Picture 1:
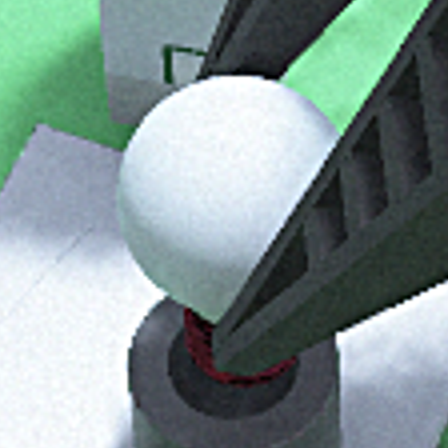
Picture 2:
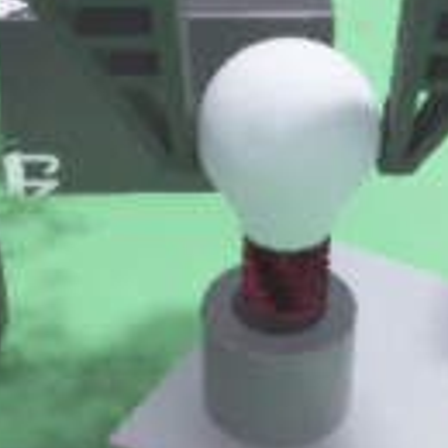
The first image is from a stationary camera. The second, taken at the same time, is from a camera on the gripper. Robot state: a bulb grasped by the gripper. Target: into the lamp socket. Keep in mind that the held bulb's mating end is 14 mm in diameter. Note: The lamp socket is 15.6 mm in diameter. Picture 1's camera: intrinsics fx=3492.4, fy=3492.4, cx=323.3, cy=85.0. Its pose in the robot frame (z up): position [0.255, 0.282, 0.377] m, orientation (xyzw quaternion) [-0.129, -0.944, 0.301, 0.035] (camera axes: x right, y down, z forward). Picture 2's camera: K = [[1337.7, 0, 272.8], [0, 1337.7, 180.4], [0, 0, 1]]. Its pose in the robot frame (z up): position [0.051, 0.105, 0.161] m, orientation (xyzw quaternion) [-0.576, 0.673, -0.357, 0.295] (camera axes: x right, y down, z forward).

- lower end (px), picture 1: (245, 339)
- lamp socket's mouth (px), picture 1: (233, 362)
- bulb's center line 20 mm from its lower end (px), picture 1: (240, 246)
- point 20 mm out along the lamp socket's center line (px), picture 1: (227, 271)
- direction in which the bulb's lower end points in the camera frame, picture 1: [0.01, 0.58, 0.82]
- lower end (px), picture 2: (284, 293)
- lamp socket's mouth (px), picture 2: (279, 303)
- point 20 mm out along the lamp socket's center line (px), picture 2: (281, 201)
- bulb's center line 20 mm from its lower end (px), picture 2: (287, 189)
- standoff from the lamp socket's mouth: 0.0035 m
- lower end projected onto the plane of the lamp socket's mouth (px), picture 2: (284, 310)
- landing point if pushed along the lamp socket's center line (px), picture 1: (246, 354)
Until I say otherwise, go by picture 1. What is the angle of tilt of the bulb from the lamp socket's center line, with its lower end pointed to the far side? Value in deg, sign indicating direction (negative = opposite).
0
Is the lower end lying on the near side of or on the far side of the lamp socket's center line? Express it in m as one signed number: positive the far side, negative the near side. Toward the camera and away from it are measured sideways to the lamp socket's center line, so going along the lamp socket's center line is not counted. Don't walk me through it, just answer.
0.0009
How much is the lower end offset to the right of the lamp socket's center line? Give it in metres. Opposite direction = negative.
0.0016
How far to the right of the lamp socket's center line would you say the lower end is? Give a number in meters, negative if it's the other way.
0.0016
